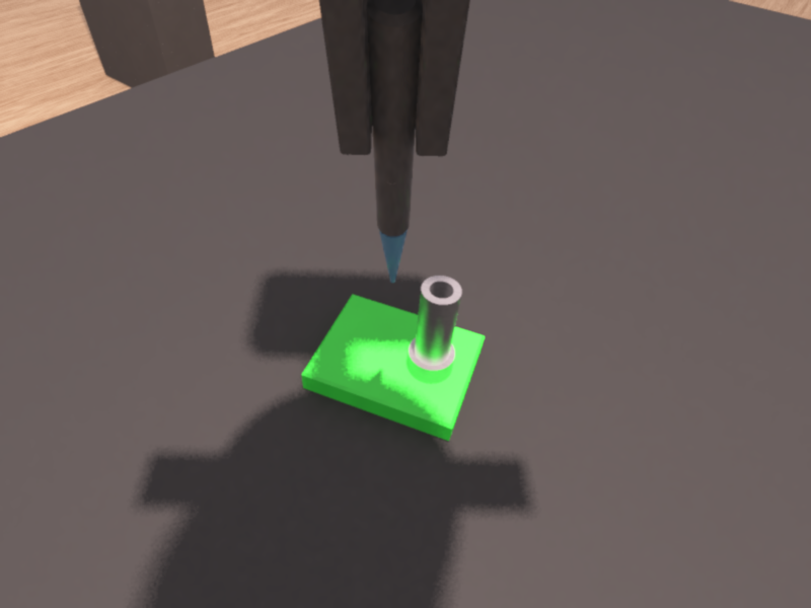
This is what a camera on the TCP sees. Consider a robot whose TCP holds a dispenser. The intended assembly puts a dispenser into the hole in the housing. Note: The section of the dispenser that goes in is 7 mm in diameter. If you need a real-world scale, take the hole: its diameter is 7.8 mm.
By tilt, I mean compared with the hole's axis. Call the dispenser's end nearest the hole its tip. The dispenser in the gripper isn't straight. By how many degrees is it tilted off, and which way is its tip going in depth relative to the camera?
21°, tip away from the camera

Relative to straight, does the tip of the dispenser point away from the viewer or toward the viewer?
away

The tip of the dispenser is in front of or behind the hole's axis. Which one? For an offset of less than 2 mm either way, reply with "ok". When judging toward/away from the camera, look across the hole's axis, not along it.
In front

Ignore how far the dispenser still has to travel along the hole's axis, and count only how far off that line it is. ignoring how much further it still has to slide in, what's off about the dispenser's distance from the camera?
it's too close

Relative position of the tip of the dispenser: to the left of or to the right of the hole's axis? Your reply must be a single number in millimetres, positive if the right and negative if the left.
-14.8
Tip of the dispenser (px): (392, 280)
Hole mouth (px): (441, 289)
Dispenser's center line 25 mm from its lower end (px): (393, 236)
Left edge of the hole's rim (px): (429, 288)
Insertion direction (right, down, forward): [-0.06, 0.68, 0.73]
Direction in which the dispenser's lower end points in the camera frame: [-0.03, 0.38, 0.92]
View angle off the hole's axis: 45 degrees
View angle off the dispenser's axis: 25 degrees
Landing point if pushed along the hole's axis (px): (391, 308)
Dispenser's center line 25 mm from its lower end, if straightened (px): (396, 209)
